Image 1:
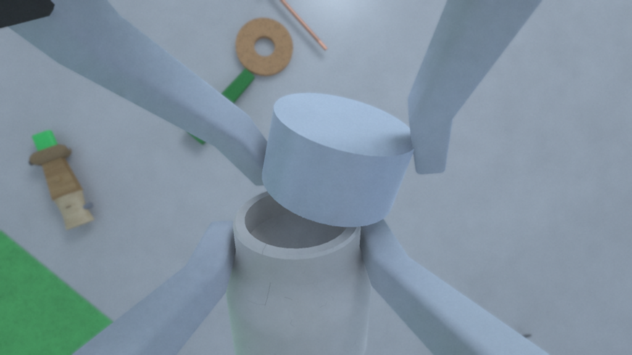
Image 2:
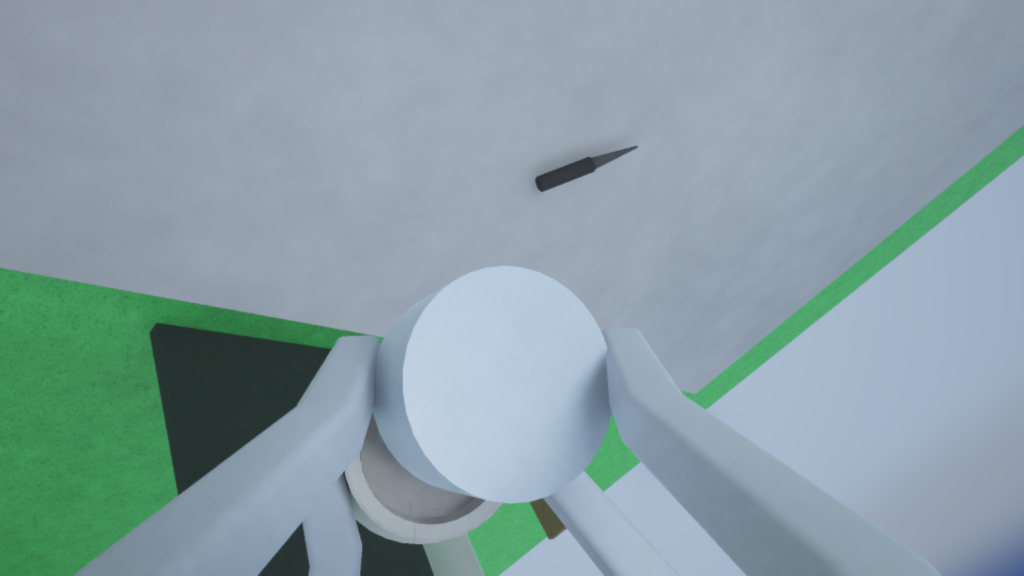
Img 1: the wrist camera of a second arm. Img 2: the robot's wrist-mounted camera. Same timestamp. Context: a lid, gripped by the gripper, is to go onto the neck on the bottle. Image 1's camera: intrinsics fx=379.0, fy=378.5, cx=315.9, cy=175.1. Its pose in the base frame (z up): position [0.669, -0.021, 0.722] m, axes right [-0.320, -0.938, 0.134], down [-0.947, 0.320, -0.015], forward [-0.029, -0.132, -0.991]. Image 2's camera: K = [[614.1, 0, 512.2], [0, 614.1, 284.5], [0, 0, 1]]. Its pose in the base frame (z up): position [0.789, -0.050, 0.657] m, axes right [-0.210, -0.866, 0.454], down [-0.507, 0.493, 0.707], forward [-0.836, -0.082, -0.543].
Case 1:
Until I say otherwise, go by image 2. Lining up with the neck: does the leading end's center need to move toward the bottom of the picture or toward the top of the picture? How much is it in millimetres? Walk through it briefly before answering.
Leading end at (469, 387), neck at (435, 446)
Gap along the axis ≈ 5.2 mm
Pushed straight on, it lands at (466, 388)
Its miss has a component of 58.4 px toward the top of the picture
Scale that way ≈ 4.36 px/mm
Offset = 58.4 / 4.36 = 13.4 mm
=> 13.4 mm down
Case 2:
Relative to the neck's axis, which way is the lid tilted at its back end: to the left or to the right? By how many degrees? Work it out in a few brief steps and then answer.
Leading end at (469, 387)
20 mm back along its center line: (507, 381)
If it were straight, that would be at (485, 382)
The difference has a component of 21.7 px to the right
At about 4.89 px/mm, that's 21.7 / 4.89 = 4.4 mm
Its back end leans asin(4.4 / 20) = 13° that way, so its leading end points to the left
=> 13 degrees right
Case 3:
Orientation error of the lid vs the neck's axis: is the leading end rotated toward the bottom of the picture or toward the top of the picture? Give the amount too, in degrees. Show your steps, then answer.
Leading end at (469, 387)
20 mm back along its center line: (507, 381)
If it were straight, that would be at (485, 382)
The difference has a component of 1.5 px toward the top of the picture
At about 5.04 px/mm, that's 1.5 / 5.04 = 0.3 mm
Its back end leans asin(0.3 / 20) = 1° that way, so its leading end points toward the bottom of the picture
=> 1 degree down
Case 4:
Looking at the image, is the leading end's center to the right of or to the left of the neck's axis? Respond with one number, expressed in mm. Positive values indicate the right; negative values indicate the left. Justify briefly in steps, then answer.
Leading end at (469, 387), neck at (435, 446)
Gap along the axis ≈ 5.2 mm
Pushed straight on, it lands at (466, 388)
Its miss has a component of 29.5 px to the right
Scale that way ≈ 4.25 px/mm
Offset = 29.5 / 4.25 = 6.9 mm
=> 6.9
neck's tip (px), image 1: (297, 215)
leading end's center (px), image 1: (327, 185)
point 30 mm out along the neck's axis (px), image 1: (294, 128)
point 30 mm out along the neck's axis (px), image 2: (453, 453)
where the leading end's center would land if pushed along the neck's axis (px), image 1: (327, 198)
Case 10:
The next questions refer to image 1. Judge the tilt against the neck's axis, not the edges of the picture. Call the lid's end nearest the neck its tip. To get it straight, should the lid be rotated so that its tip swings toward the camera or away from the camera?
Toward the camera
